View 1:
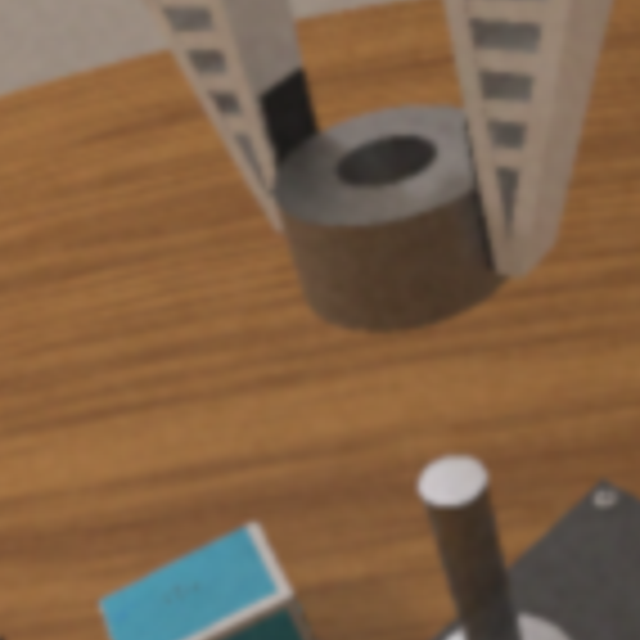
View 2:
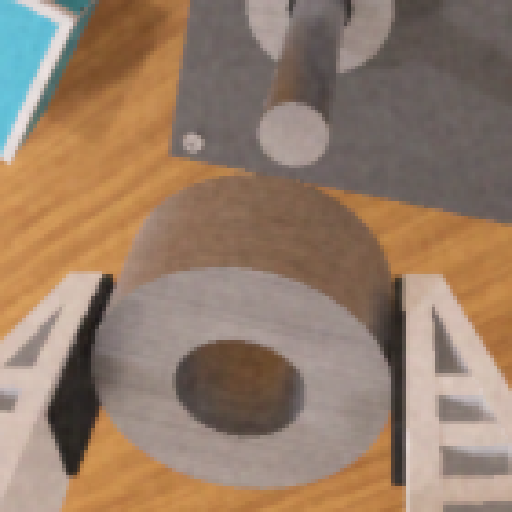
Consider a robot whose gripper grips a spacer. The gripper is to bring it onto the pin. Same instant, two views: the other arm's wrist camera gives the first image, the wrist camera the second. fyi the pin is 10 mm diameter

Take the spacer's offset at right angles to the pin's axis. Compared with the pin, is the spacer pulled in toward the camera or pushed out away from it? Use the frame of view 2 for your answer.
Pulled in
